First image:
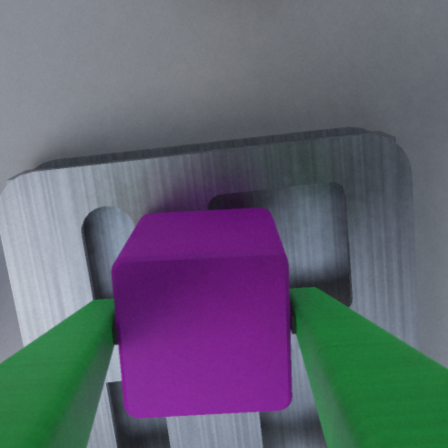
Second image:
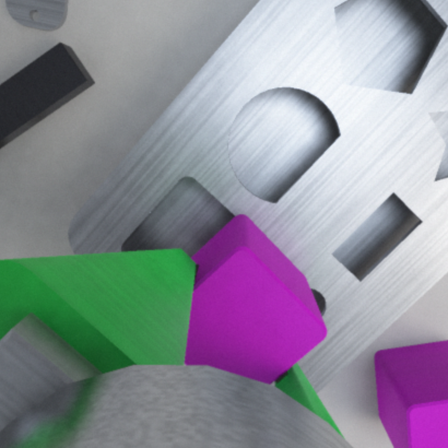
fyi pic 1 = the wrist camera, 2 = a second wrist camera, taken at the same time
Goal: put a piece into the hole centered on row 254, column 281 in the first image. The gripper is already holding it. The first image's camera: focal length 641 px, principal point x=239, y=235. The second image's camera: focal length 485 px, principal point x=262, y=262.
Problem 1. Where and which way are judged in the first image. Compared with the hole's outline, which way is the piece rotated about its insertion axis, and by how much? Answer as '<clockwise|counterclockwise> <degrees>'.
clockwise 4

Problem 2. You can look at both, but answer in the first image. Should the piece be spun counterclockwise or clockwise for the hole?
Counterclockwise

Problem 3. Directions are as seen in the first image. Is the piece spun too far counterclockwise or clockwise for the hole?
Clockwise

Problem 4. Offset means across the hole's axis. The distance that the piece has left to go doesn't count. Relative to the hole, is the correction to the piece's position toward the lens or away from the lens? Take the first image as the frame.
Toward the lens

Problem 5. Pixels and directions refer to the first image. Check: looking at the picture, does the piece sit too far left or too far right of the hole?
Too far left

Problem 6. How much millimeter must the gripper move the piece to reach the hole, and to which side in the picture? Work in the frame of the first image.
23 mm to the right
